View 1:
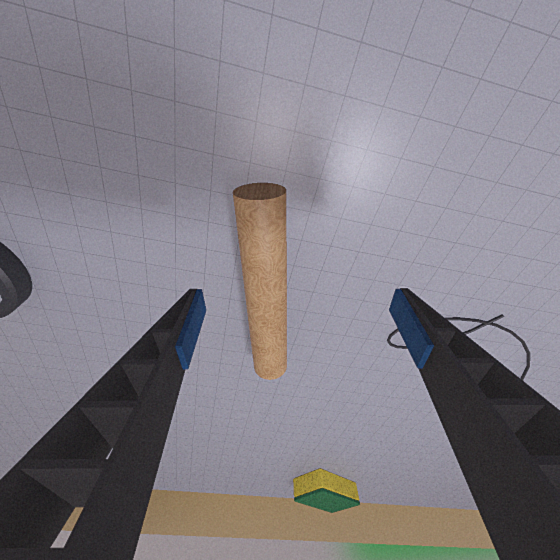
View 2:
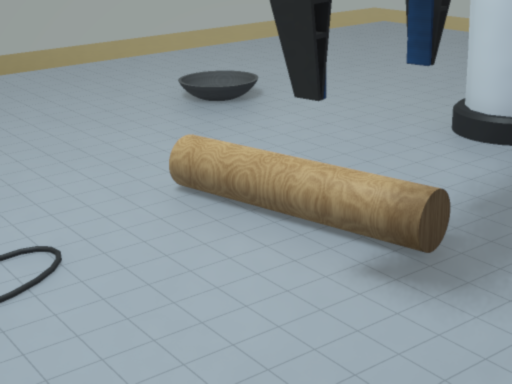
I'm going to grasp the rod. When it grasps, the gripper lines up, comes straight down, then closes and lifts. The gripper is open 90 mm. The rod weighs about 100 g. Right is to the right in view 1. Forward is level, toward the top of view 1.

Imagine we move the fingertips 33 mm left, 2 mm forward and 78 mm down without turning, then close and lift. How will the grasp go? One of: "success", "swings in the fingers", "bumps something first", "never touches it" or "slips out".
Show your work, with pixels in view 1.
Open fingertips: (180, 226) and (307, 226)
Their height above the table: 14 mm
Way in: clear.
The fingers overlap it by 20 mm from their tips.
Width at the pads: 34 mm
Once gripped, the pads press on it about 5° from head-on.
Weight: about 100 g
Center of mass: (266, 298), 64 mm horizontally from the middle of where it's gripped
The pads can hold that.
Answer: success

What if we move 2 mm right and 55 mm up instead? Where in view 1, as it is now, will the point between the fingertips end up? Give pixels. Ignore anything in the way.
(315, 410)

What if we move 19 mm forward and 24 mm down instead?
(297, 241)

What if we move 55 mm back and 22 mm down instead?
(292, 340)

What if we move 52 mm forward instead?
(304, 190)

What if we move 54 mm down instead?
(293, 245)

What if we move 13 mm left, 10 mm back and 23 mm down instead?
(271, 286)

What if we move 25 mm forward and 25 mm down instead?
(297, 228)
